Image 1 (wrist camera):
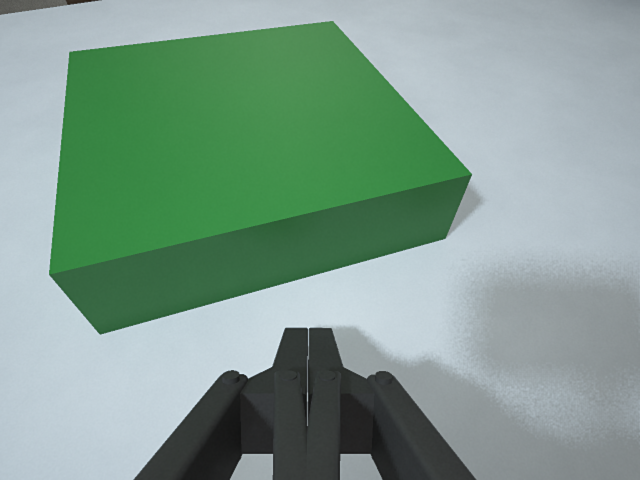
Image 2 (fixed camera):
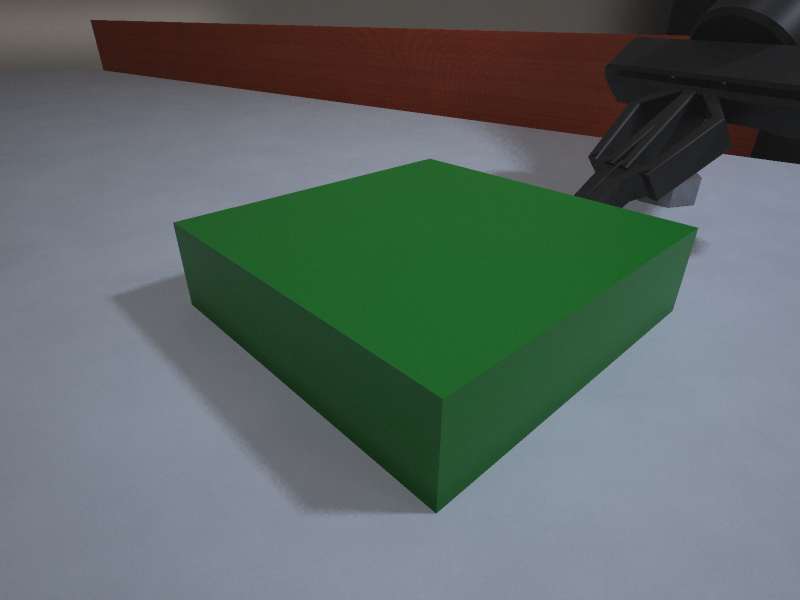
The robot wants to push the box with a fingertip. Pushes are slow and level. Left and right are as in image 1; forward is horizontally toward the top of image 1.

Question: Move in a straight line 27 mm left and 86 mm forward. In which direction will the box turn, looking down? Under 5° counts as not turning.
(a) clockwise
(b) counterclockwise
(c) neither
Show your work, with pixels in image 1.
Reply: The push goes from (308, 350) to (258, 188).
In image 1, it goes mostly up.
The center of mass is at (245, 139). Projected to the push's height, it's at (246, 148).
The push's line passes through the center of mass.
Pushing up, through the center of mass, slides it with almost no turn.
Answer: c
